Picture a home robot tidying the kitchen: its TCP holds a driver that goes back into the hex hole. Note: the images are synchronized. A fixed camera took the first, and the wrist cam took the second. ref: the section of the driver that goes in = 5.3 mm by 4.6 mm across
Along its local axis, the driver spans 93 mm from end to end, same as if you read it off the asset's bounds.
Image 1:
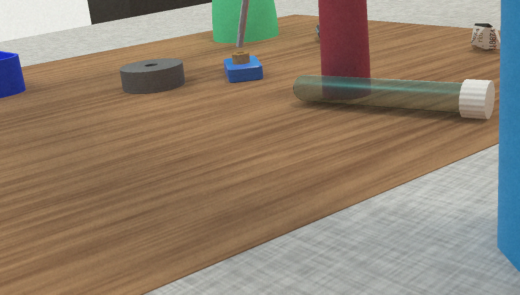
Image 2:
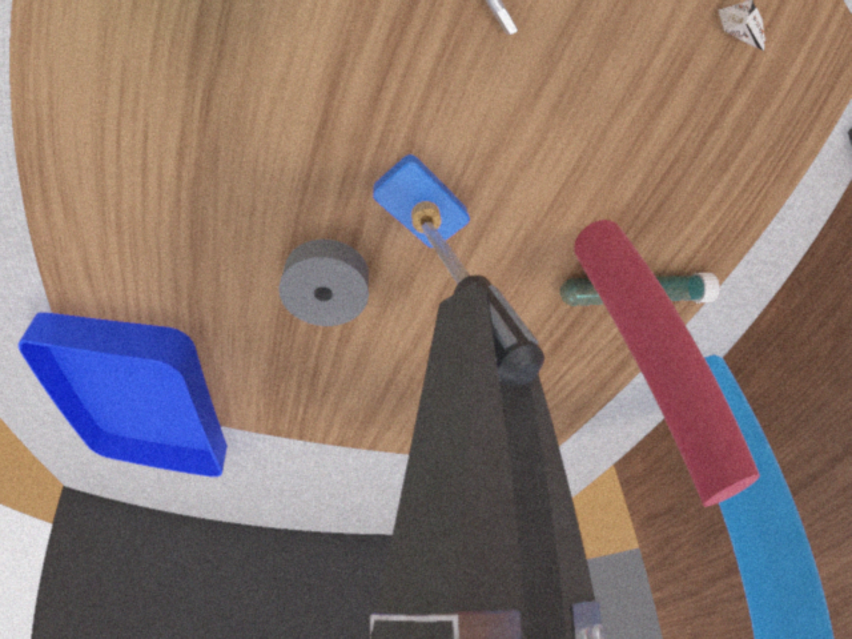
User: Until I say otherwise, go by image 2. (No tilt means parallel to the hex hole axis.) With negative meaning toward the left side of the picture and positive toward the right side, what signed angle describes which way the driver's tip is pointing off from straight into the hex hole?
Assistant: -11°

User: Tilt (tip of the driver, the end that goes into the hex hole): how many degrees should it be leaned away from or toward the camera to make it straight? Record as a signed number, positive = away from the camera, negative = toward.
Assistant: -8°
